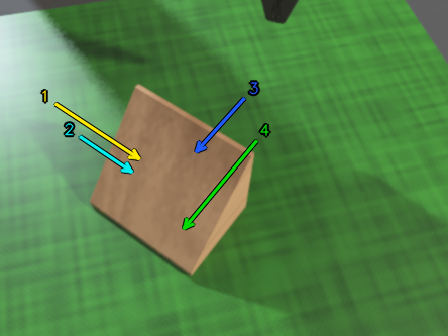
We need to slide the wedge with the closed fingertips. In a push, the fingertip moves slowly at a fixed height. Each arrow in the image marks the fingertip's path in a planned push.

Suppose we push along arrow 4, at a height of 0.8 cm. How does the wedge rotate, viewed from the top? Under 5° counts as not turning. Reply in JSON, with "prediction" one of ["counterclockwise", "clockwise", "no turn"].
{"prediction": "clockwise"}
